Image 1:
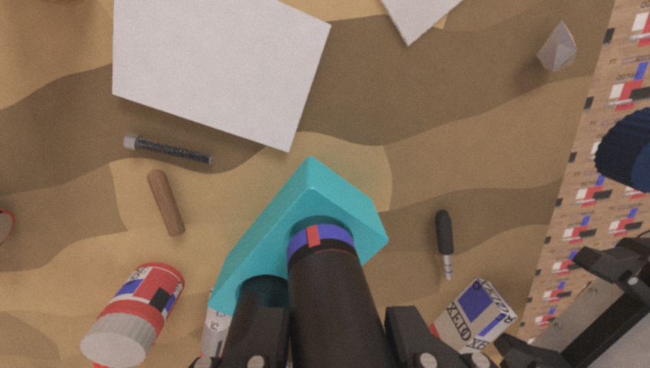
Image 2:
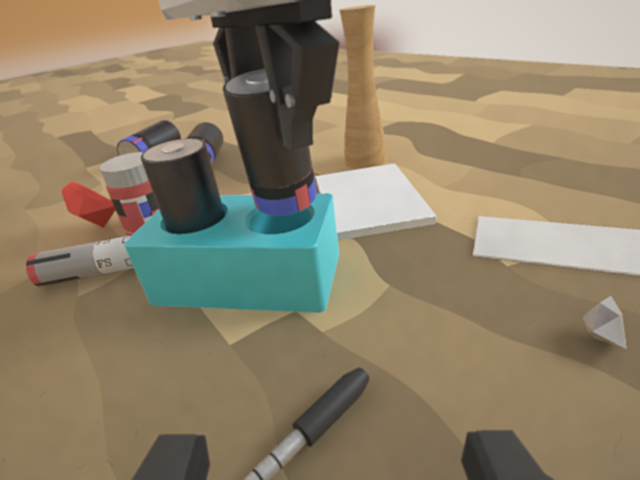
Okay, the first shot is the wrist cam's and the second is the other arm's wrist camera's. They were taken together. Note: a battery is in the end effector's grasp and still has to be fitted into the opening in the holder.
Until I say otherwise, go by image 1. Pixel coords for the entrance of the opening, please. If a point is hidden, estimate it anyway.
[319, 244]
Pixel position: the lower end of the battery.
[320, 249]
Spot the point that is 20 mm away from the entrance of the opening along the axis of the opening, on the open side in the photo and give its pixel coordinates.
[320, 273]
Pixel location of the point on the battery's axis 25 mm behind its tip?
[329, 294]
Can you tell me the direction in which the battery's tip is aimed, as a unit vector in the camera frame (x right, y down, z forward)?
[-0.16, -0.52, 0.84]
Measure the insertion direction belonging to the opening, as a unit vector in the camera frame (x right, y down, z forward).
[-0.06, -0.46, 0.89]
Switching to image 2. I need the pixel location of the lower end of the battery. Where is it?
[285, 197]
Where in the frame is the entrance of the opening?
[279, 215]
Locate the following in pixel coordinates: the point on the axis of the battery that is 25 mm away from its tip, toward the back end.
[276, 154]
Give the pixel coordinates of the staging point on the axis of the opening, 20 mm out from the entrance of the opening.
[273, 181]
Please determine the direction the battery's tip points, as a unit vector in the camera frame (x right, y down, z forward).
[0.14, 0.76, 0.64]
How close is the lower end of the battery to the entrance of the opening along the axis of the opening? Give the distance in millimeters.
9.5 mm
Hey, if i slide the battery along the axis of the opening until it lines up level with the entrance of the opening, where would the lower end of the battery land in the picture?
[288, 212]
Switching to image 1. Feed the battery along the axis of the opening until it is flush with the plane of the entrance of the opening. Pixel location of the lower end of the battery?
[319, 237]
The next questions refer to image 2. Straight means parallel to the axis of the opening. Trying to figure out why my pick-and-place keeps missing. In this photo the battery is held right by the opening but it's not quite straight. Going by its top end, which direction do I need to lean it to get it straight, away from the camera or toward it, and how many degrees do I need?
Away from the camera, 7°
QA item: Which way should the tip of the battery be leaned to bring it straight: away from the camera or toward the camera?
The tip should be leaned 7° toward the camera.
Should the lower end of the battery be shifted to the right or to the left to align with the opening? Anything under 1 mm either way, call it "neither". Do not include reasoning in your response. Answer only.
Left
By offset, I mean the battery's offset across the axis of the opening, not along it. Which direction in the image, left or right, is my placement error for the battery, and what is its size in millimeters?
Right, 4.8 mm
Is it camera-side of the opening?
No.
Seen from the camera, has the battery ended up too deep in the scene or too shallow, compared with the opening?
Too deep
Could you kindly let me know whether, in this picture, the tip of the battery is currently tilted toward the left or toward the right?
The tip is tilted toward the right.
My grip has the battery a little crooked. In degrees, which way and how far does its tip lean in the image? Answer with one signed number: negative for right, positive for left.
-2°
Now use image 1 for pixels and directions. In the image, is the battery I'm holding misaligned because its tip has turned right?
No
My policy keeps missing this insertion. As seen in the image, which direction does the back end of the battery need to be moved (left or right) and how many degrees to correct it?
Left, 6 degrees
